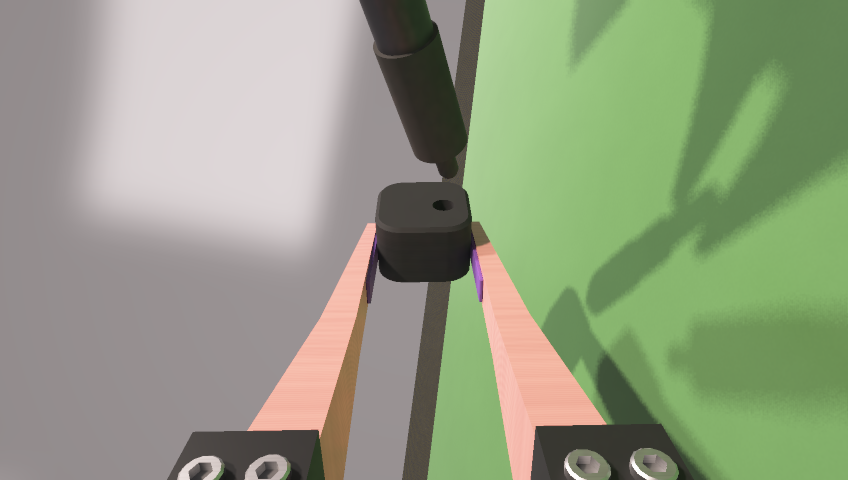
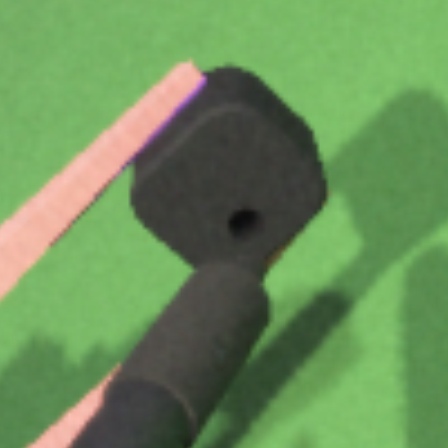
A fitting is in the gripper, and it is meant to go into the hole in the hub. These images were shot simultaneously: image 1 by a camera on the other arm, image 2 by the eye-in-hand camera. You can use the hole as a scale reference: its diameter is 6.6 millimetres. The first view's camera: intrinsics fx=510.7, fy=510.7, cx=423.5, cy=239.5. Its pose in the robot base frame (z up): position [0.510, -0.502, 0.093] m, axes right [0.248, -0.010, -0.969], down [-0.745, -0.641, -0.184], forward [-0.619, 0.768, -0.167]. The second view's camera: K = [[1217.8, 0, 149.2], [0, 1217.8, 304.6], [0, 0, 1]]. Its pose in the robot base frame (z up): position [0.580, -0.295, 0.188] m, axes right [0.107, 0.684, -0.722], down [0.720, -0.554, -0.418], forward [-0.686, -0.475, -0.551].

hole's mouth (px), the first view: (443, 205)

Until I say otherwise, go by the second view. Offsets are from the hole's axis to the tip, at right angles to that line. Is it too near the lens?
No

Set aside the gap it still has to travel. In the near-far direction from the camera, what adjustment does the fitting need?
Move it nearer the camera.
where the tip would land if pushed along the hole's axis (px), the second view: (248, 235)
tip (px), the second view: (252, 266)
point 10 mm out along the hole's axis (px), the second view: (250, 252)
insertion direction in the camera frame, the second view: [0.01, -0.52, 0.85]
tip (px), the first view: (449, 173)
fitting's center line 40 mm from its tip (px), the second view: (158, 402)

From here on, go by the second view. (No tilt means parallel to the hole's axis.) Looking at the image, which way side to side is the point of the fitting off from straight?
Right

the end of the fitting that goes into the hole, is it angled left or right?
right
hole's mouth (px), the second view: (246, 225)
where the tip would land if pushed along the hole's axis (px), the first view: (449, 207)
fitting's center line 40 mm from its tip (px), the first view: (409, 51)
